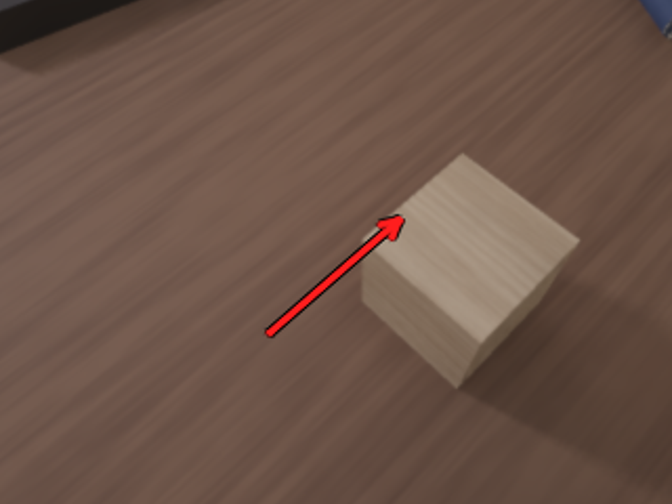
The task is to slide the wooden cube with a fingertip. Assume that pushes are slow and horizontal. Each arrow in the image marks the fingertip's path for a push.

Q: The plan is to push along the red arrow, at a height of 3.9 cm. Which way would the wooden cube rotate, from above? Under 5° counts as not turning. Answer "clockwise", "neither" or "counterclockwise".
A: clockwise
